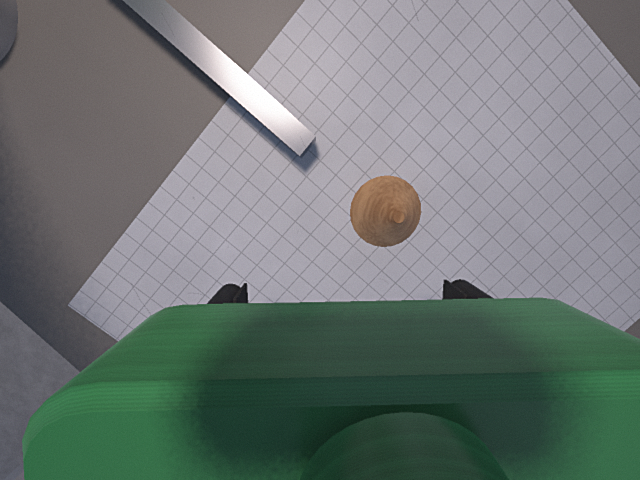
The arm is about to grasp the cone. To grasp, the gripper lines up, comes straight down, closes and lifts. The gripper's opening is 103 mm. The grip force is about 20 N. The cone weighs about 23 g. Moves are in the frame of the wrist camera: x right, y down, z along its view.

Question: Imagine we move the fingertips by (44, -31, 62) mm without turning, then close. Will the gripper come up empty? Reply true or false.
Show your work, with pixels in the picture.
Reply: Open fingertips: (328, 242) and (466, 239)
Their height above the table: 24 mm
Way in: clear.
The fingers overlap it by 6 mm from their tips.
They only catch its edge, so the first finger pushes it aside.
Answer: true

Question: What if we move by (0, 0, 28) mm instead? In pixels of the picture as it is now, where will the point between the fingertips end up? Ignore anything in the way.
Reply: (341, 290)

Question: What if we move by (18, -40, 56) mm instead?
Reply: (363, 227)
